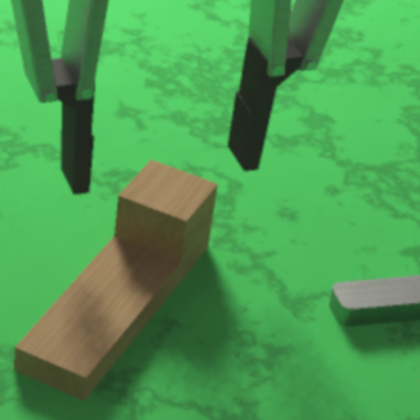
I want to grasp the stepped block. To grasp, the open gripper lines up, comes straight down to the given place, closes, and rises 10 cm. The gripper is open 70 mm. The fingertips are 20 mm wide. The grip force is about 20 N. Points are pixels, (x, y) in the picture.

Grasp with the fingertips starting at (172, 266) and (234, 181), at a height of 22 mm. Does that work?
Yes
